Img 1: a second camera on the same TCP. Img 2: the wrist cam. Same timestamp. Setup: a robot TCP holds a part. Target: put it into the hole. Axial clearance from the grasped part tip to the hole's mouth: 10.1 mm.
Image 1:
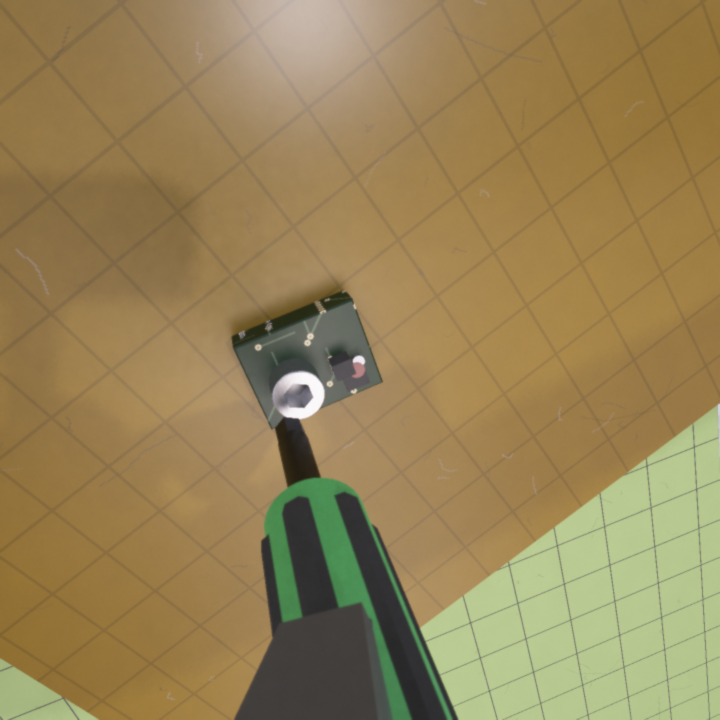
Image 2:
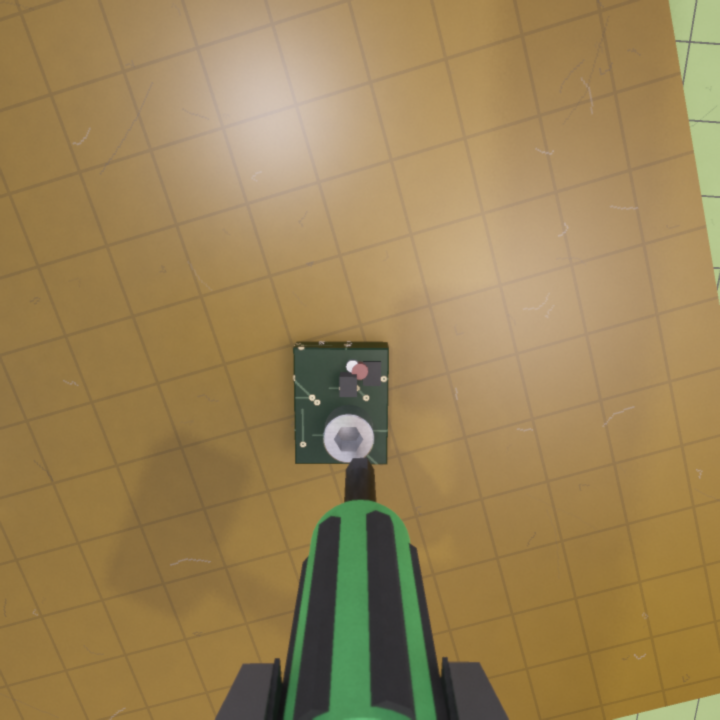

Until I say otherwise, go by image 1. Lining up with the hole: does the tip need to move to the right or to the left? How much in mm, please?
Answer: right, 5.7 mm

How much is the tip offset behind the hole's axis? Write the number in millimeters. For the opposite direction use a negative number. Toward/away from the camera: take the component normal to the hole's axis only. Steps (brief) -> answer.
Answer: Image 1: tip at [289, 427], hole at [298, 396]
Image 2: tip at [360, 468], hole at [348, 439]
Let g be the gap along the axis, d the offset away from image 1's camera, and s the offset to the right in image 1
s ≈ -5.7 mm
In image 1 it looks 8.1 mm out along the axis: 0.43 g + 0.9 d + 0.03 s = 8.1
In image 2 it looks 4.0 mm across the axis (right is positive): 1.0 d + 0.06 s = 4.0
Solving: g = 10.1 mm, d = 4.3 mm
Answer: 4.3
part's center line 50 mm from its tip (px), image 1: [316, 527]
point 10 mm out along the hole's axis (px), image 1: [303, 409]
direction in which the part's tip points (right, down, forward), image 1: [-0.23, -0.35, 0.91]
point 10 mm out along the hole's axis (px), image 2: [348, 450]
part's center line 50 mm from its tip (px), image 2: [360, 550]
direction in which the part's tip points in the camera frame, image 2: [0.00, -0.21, 0.98]
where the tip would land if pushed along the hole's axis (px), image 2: [359, 457]
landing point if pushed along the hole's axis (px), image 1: [285, 413]
